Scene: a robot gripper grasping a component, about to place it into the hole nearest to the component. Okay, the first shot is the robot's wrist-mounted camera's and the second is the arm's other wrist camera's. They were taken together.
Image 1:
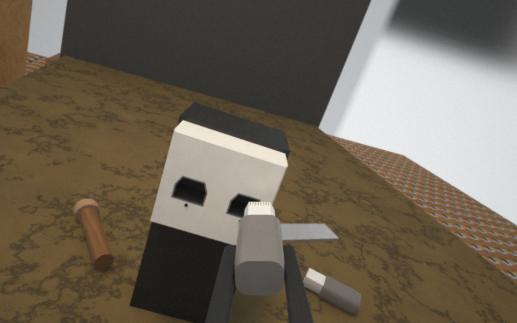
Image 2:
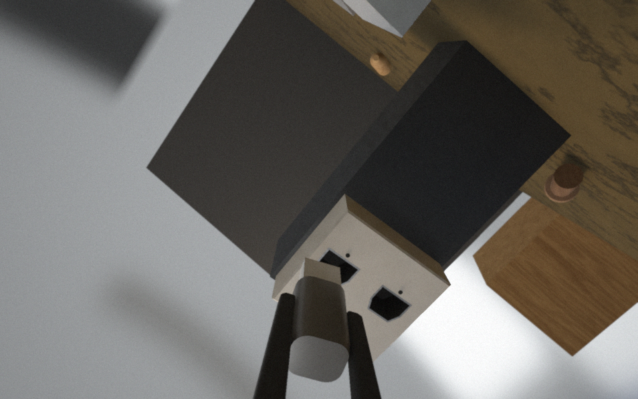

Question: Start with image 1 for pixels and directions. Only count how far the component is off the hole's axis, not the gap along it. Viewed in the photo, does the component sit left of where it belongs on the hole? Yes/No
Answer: No
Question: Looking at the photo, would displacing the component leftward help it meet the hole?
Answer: Yes
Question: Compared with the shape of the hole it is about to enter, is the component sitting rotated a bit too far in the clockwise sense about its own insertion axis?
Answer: No
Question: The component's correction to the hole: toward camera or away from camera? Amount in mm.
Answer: Away from camera, 1 mm.
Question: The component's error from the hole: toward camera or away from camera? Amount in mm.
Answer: Toward camera, 1 mm.
